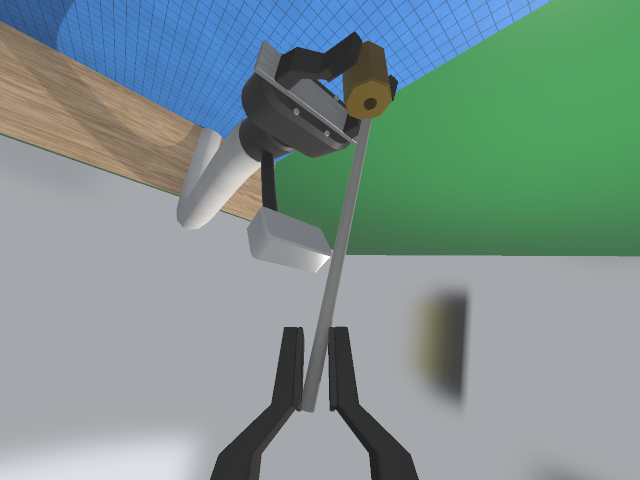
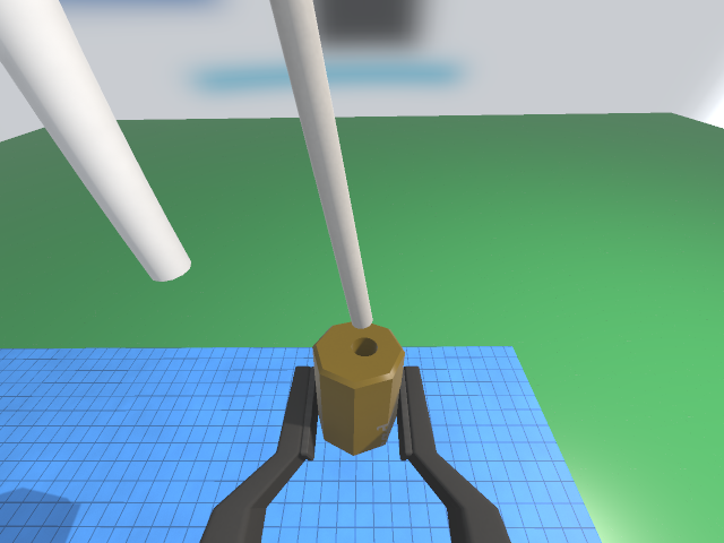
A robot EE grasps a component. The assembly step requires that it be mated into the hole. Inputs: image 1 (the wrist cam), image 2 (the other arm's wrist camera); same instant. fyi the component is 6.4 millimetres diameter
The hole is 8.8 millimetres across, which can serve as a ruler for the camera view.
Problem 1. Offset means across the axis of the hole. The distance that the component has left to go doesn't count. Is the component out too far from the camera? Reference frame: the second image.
No
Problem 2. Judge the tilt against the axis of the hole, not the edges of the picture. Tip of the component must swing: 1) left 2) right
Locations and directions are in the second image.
1
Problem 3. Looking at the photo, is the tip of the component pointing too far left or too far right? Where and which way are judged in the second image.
It's pointing too far right.
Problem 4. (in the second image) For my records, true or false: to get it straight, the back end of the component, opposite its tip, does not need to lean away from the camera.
False
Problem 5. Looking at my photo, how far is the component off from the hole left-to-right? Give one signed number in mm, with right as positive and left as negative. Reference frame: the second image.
-1.1 mm
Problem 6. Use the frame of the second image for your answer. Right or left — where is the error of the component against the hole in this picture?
Left
